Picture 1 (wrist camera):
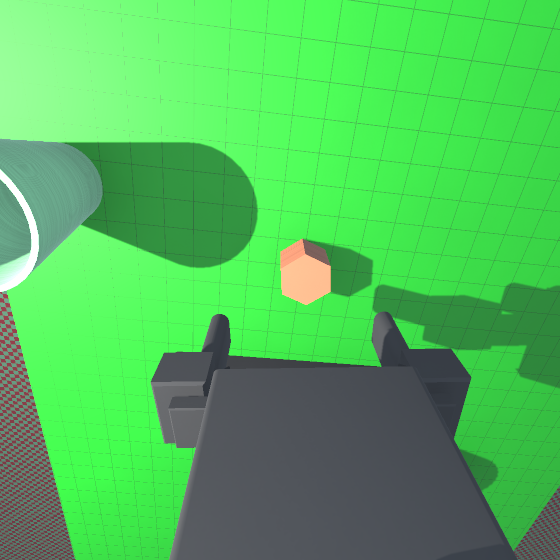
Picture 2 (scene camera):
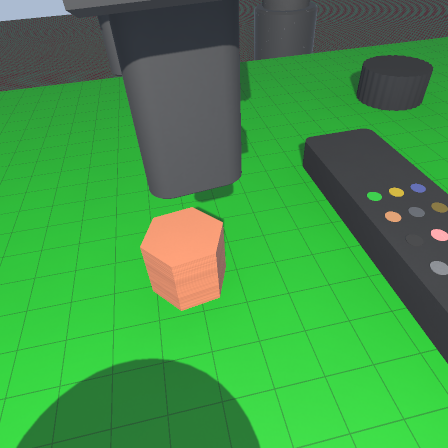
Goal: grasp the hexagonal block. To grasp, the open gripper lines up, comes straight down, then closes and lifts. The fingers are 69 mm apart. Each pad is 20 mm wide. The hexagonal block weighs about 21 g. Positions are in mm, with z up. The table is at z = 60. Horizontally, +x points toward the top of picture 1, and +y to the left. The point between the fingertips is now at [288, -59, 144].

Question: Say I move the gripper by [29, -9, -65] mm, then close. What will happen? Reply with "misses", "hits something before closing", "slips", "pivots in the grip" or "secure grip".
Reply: misses

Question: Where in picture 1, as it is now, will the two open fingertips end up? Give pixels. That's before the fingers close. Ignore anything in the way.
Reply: [254, 230] and [366, 229]

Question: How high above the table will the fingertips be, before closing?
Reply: 19 mm

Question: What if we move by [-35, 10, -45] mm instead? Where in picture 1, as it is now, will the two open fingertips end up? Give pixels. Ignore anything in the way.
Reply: [226, 336] and [333, 334]

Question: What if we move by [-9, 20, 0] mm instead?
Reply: [191, 345] and [330, 343]

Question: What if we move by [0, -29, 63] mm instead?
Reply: [294, 439] and [505, 436]

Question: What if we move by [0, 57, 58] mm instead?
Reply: [39, 429] and [243, 426]

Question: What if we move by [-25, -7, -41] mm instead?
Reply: [252, 326] and [363, 324]

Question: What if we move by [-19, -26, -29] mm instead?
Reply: [283, 329] and [401, 327]

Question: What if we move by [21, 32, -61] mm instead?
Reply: [188, 246] and [300, 244]

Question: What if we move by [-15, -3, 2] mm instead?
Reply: [236, 357] and [374, 355]
